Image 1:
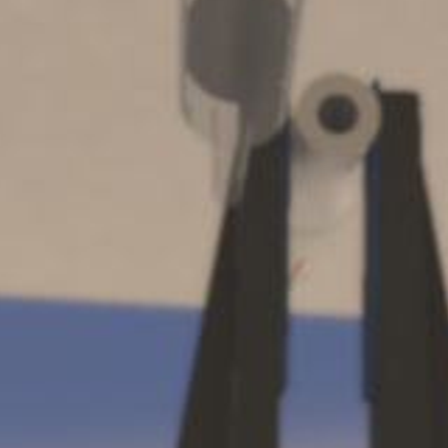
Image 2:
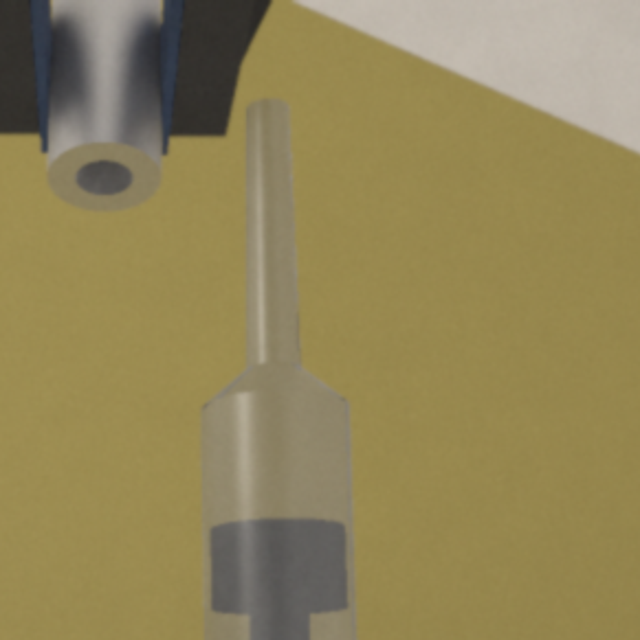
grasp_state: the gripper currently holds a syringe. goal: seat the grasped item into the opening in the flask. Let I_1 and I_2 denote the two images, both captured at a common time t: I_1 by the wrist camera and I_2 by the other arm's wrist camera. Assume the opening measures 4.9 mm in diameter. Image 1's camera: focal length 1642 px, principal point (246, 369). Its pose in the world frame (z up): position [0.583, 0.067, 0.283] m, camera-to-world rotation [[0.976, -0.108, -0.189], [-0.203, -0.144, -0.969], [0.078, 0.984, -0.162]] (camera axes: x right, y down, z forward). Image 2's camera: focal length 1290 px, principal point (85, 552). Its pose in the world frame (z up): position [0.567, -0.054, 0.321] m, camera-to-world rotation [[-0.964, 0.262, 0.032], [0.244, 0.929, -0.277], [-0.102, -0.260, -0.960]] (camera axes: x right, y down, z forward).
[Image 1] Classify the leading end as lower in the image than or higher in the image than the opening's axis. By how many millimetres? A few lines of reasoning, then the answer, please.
Leading end at (227, 193), opening at (338, 114)
Gap along the axis ≈ 0.5 mm
Pushed straight in, it lands at (226, 194)
Its miss has a component of 81.9 px down in the image
Scale that way ≈ 8.63 px/mm
Offset = 81.9 / 8.63 = 9.5 mm
Final answer: lower, 9.5 mm
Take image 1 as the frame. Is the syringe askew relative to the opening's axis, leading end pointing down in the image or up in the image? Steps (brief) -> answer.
Leading end at (227, 193)
30 mm back along its center line: (236, 70)
If it were straight, that would be at (241, 132)
The difference has a component of 63.9 px up in the image
At about 10.27 px/mm, that's 63.9 / 10.27 = 6.2 mm
Its tail end leans asin(6.2 / 30) = 12° that way, so its leading end points down in the image
Final answer: down
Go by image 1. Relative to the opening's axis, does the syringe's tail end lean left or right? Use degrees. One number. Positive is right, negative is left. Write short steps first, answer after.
Leading end at (227, 193)
30 mm back along its center line: (236, 70)
If it were straight, that would be at (241, 132)
The difference has a component of 4.7 px left
At about 10.45 px/mm, that's 4.7 / 10.45 = 0.4 mm
Its tail end leans asin(0.4 / 30) = 1° that way, so its leading end points right
Final answer: -1
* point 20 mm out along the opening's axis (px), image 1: (360, 66)
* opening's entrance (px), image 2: (104, 178)
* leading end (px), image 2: (267, 108)
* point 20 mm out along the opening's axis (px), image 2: (100, 390)
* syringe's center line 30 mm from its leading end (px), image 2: (276, 489)
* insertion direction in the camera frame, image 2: [0.02, -0.94, 0.34]
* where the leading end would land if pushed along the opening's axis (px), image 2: (267, 103)
